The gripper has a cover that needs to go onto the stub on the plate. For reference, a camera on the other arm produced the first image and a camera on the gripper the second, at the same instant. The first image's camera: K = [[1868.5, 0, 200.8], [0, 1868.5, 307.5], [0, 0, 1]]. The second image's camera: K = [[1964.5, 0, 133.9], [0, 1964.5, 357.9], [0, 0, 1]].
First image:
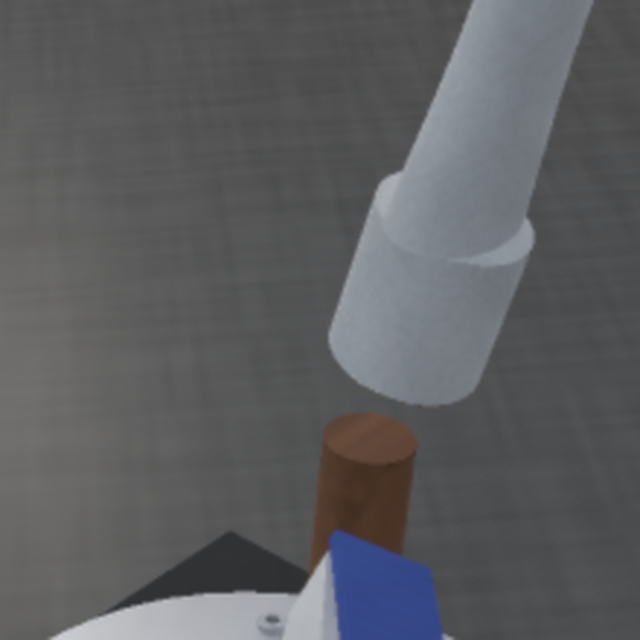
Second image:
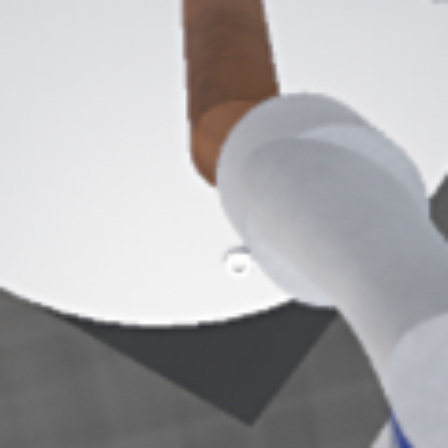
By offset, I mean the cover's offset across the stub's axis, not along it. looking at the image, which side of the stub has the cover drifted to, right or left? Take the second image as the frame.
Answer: right

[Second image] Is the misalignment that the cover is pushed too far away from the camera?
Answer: No

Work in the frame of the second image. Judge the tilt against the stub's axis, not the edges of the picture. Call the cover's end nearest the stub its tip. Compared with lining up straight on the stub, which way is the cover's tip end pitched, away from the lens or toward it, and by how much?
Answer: Away from the lens, 9°

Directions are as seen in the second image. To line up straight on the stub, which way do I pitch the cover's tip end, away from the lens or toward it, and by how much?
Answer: Toward the lens, 9°

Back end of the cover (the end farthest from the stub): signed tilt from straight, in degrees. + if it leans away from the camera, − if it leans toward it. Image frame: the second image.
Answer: -9°

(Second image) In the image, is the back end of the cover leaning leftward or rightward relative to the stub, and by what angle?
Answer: Rightward, 8°

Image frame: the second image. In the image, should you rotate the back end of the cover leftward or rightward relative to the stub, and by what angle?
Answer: Leftward, 8°

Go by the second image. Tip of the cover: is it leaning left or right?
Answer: Left.
